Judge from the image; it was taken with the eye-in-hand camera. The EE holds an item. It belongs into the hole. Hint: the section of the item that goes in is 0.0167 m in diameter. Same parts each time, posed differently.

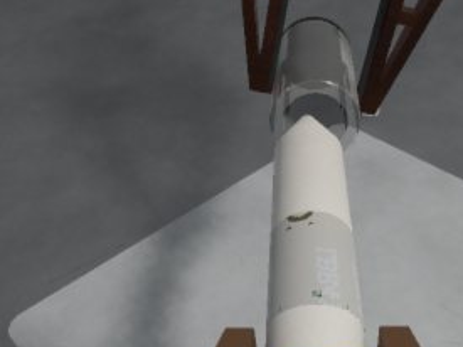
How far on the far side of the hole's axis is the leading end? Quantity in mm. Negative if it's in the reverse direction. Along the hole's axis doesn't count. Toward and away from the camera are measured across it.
-0.3
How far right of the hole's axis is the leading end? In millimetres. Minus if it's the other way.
-2.1
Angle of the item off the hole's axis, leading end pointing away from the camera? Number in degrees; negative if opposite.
-1.8
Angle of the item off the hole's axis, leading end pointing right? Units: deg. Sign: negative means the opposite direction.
-1.1

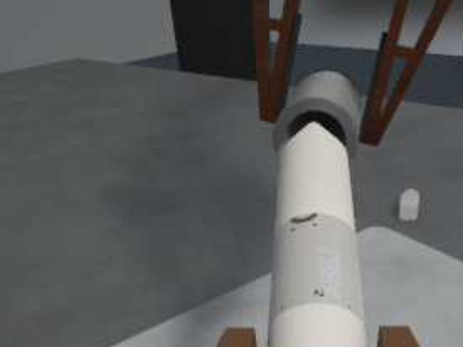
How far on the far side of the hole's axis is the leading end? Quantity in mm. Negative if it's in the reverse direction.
-4.6
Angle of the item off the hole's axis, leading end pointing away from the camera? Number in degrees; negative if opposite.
-12.7
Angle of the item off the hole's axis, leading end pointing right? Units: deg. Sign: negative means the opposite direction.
-10.7

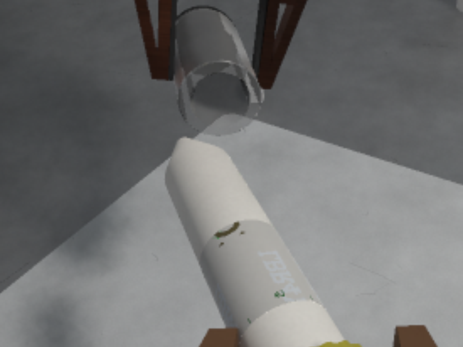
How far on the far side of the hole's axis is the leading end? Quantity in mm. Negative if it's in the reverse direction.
0.1
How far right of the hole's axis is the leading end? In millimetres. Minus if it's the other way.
-12.2
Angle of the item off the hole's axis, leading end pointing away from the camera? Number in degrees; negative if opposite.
0.4
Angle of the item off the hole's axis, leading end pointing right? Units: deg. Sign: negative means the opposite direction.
-10.0

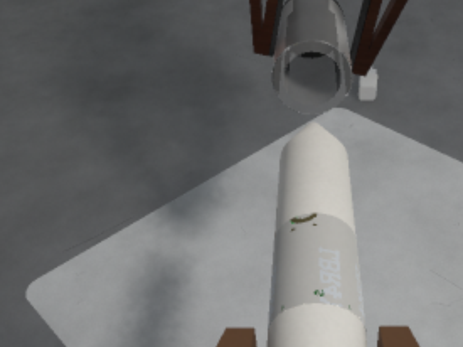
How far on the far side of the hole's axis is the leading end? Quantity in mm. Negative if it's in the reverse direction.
2.5
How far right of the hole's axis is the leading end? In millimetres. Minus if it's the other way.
0.1
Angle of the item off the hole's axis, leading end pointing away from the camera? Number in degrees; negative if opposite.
0.0
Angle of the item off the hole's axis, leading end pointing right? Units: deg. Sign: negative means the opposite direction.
0.0

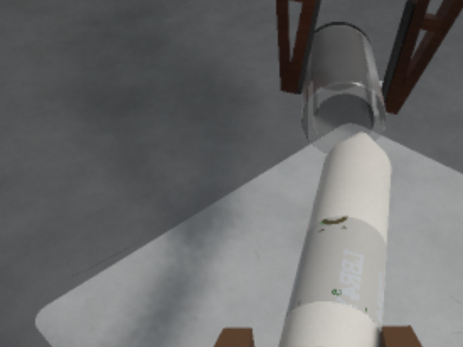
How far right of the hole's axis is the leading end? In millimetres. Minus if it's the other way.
4.2
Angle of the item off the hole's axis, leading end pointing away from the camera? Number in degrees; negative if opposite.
3.6
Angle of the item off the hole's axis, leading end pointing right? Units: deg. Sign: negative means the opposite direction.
8.4

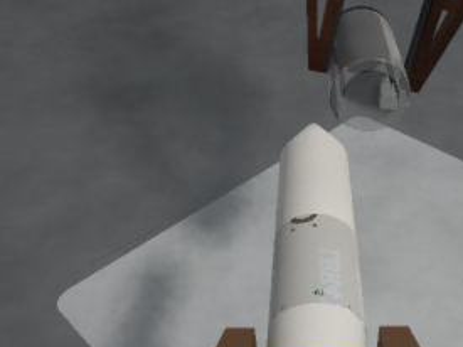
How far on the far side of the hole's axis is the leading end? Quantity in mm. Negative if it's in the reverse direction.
-3.6
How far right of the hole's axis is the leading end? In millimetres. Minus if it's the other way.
-16.9
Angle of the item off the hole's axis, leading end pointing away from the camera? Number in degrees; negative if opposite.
0.0
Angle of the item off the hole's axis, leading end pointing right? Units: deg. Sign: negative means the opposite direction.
0.0

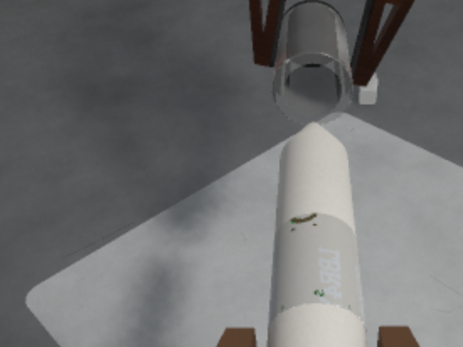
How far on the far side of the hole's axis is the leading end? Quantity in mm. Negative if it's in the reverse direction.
0.0
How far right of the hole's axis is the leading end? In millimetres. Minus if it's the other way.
0.0
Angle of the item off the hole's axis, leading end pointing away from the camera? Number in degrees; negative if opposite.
0.0
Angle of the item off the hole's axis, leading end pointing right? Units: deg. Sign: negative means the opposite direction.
0.0

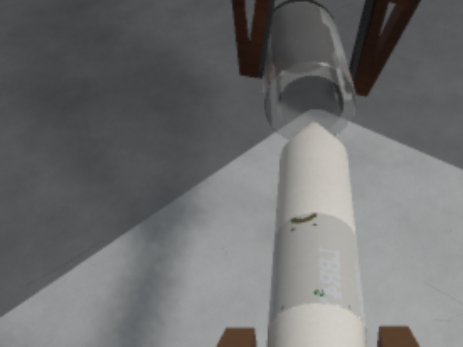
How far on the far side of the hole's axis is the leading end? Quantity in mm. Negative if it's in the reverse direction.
6.5
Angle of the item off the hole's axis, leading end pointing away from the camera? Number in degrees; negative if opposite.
1.9
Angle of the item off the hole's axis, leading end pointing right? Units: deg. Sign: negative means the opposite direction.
4.2
